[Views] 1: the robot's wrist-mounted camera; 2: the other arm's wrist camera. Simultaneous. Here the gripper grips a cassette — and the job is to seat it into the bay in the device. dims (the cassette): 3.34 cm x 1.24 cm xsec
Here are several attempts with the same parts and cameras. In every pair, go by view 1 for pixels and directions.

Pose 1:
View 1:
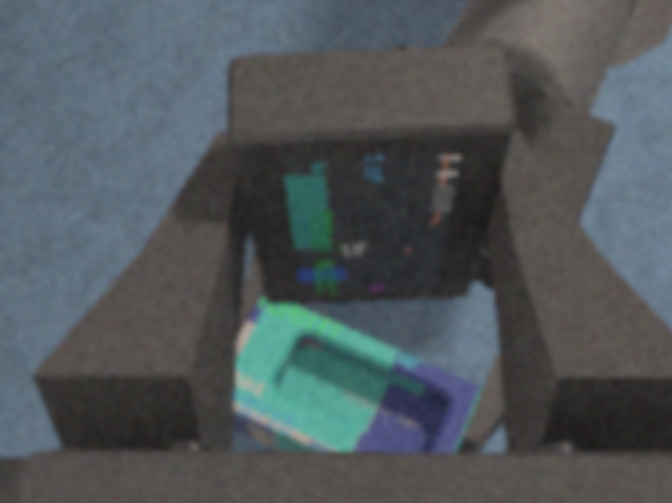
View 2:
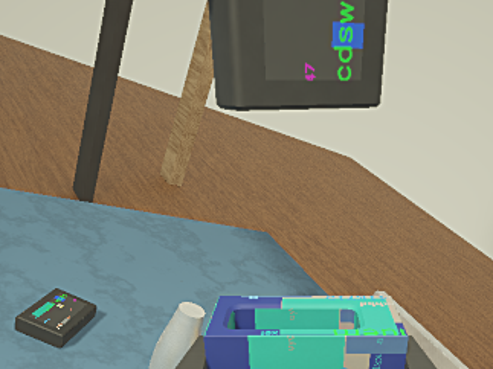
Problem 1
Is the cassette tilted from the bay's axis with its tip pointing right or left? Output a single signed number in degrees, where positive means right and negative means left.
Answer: 0
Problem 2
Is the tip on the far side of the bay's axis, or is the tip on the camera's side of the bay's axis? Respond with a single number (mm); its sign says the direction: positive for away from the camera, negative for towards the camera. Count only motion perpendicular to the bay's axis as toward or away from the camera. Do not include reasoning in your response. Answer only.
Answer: 6
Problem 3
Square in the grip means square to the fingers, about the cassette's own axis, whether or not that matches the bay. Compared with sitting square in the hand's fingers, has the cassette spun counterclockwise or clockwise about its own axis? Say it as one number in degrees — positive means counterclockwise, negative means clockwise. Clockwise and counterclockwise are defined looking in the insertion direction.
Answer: 3
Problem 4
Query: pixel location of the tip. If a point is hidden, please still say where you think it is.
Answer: [366, 268]

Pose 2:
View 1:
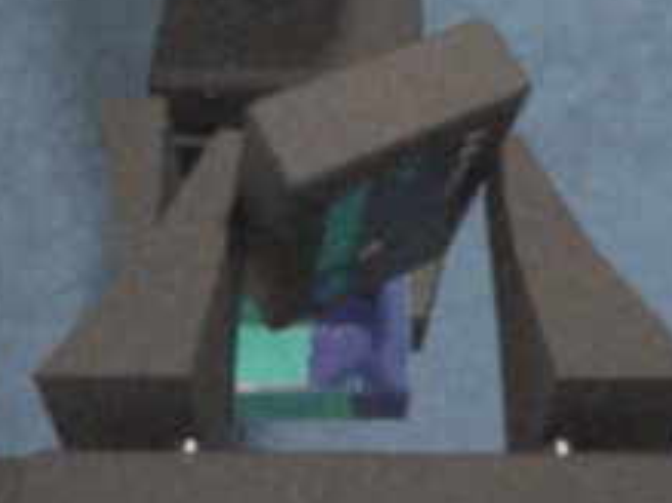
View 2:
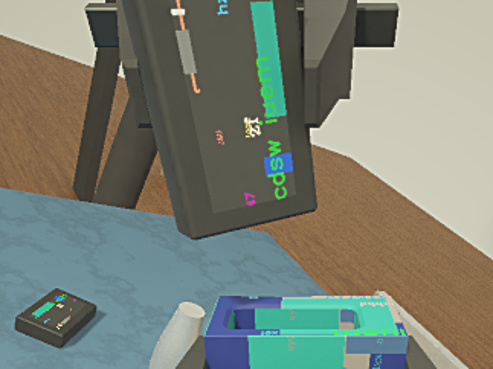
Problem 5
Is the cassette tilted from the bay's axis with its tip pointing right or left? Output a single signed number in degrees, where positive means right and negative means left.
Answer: -7
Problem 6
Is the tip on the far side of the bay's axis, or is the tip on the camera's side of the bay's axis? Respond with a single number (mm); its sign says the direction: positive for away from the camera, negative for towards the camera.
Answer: -2
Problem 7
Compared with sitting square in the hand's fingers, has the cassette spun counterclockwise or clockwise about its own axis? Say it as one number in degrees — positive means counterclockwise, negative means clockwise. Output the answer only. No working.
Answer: 28
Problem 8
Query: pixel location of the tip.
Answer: [345, 263]
